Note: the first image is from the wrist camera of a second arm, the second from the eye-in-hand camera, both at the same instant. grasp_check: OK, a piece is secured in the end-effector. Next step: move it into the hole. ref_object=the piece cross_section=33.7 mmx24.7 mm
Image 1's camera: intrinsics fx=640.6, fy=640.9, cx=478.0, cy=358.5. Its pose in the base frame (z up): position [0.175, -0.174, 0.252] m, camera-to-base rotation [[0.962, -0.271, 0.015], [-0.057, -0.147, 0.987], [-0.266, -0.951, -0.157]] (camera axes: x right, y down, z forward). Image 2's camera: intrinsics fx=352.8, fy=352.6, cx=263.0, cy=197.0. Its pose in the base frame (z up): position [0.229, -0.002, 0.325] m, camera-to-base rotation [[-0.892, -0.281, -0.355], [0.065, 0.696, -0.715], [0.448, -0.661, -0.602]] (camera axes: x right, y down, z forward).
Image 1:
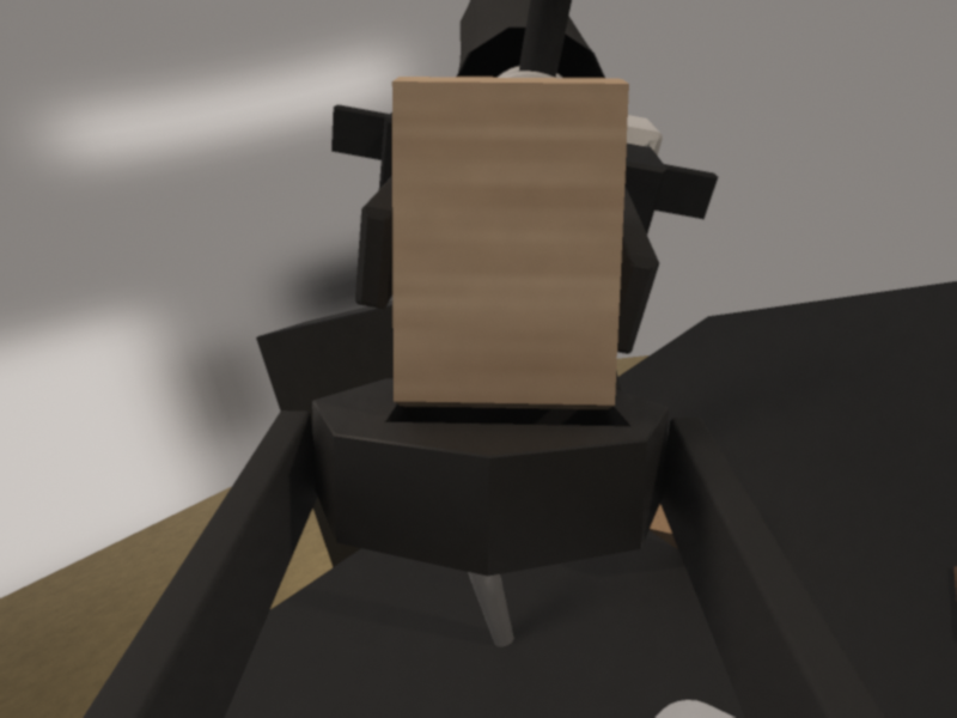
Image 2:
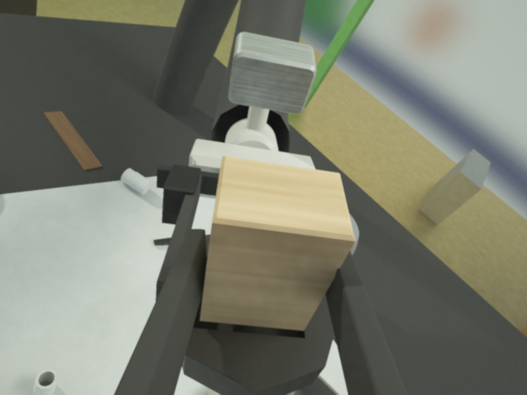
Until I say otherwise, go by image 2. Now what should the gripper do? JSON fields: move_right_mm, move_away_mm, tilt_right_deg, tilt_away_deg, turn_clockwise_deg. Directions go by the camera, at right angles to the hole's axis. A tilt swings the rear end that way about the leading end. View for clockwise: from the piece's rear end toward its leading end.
{"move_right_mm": -0.7, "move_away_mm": 0.2, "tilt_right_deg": 0, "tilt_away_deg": 0, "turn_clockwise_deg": 0}
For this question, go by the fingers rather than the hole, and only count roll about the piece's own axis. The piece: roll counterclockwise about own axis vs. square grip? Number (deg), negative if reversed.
0.8
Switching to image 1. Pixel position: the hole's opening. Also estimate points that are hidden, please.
(505, 404)
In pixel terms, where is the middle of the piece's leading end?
(502, 393)
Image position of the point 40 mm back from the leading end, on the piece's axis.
(506, 151)
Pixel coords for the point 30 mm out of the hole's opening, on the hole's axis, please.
(509, 225)
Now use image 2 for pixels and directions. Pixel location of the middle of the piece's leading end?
(253, 293)
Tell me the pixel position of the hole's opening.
(250, 294)
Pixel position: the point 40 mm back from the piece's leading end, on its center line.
(277, 214)
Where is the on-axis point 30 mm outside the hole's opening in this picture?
(267, 240)
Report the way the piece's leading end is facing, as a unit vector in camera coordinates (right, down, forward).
[-0.18, 0.71, 0.68]
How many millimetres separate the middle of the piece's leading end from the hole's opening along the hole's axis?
2 mm
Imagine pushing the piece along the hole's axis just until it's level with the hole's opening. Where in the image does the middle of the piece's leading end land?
(252, 295)
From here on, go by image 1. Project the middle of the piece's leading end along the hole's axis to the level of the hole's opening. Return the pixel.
(502, 403)
